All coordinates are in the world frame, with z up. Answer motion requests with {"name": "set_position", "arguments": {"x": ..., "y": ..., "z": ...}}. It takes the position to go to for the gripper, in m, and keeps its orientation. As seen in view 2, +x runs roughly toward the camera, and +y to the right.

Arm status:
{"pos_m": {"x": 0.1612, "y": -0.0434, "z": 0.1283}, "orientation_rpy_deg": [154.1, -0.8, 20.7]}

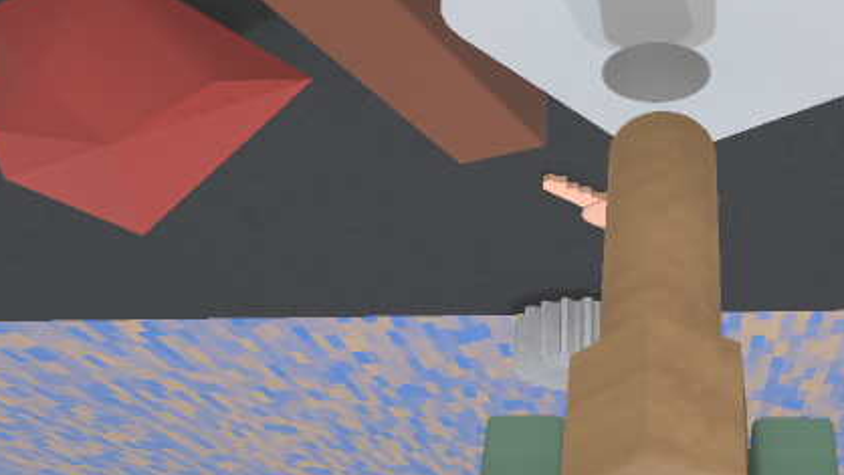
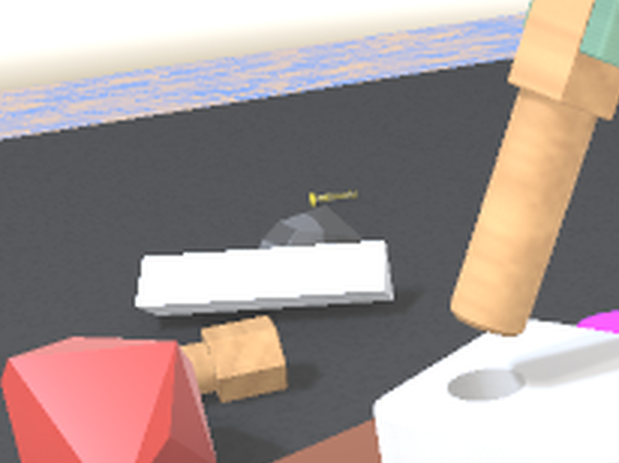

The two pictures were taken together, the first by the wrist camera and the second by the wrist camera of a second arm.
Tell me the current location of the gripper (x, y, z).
{"x": 0.1612, "y": -0.0434, "z": 0.1283}
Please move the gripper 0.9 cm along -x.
{"name": "set_position", "arguments": {"x": 0.1522, "y": -0.0434, "z": 0.1283}}
